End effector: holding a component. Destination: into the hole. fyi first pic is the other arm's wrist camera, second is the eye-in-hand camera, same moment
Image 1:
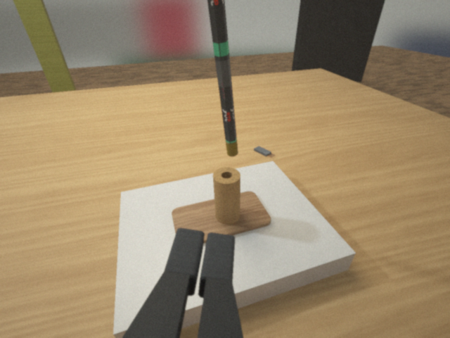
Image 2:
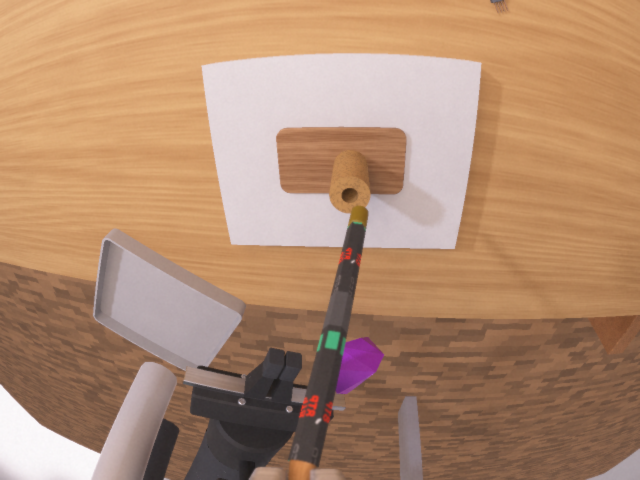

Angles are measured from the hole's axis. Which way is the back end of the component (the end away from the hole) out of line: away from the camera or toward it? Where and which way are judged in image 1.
Toward it

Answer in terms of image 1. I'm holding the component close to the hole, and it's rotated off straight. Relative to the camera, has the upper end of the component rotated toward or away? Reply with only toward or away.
toward

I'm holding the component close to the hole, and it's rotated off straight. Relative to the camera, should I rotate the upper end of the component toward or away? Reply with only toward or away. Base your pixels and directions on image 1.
away

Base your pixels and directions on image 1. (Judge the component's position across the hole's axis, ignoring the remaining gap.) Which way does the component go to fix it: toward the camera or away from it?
Toward the camera, 1.8 mm.

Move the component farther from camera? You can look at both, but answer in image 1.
No

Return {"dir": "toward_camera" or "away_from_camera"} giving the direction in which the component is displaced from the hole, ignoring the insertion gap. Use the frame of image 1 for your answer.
{"dir": "away_from_camera"}

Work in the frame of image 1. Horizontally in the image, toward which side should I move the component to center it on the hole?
The left.

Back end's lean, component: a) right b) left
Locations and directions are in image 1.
b

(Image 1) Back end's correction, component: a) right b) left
a
